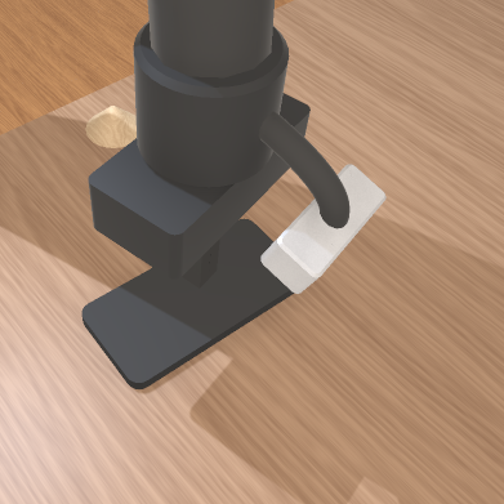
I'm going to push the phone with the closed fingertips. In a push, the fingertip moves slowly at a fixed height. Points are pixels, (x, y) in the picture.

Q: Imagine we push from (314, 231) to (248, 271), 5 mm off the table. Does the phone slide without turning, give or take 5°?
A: Yes.
